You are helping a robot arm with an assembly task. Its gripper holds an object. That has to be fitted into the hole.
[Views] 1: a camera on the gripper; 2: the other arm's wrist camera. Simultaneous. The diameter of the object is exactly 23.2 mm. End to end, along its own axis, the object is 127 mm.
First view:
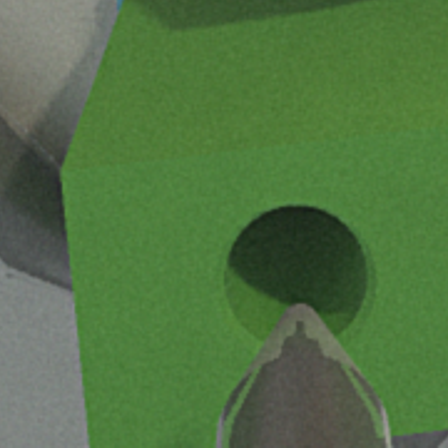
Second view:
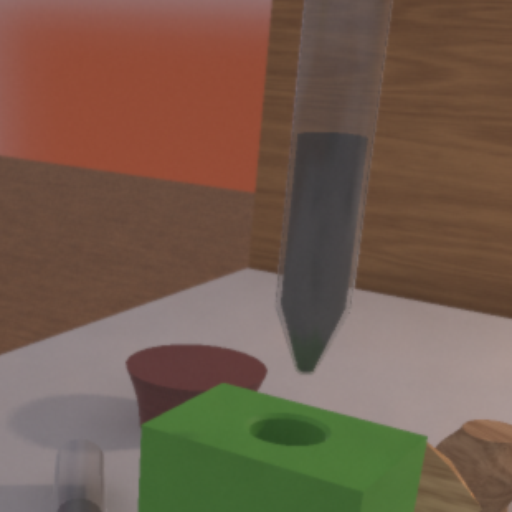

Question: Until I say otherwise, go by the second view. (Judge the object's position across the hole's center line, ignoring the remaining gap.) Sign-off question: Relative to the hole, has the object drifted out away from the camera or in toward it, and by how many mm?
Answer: Out away from the camera, 5.3 mm
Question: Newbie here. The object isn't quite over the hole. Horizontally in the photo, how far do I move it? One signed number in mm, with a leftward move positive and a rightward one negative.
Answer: +3.4 mm
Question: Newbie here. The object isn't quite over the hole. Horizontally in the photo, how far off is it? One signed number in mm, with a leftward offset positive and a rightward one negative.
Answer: -3.4 mm
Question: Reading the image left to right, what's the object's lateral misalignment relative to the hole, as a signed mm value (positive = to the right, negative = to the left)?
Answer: +3.4 mm
